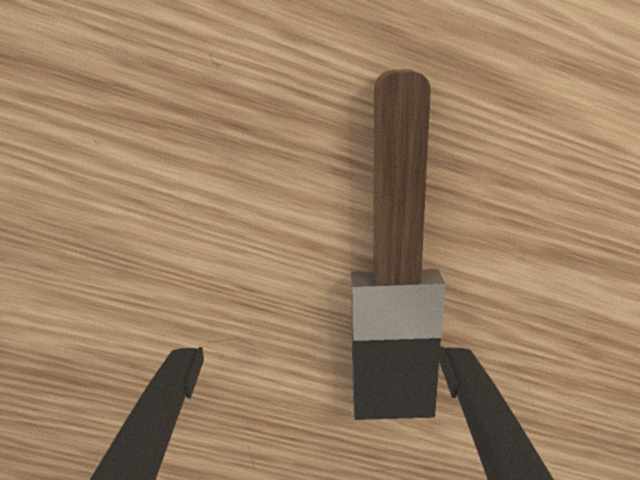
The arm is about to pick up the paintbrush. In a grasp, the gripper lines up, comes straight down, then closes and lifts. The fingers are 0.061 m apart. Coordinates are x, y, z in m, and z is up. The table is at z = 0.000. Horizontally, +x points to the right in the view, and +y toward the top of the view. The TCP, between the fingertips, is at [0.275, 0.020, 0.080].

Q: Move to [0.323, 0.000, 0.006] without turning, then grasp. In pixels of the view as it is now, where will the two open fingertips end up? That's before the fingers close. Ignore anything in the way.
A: [362, 283] and [508, 283]

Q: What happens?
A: A finger hits the paintbrush on the way in.

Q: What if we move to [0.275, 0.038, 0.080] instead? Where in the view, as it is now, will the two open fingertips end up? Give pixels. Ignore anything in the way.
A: [196, 294] and [446, 293]

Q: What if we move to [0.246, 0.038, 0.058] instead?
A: [111, 255] and [324, 255]
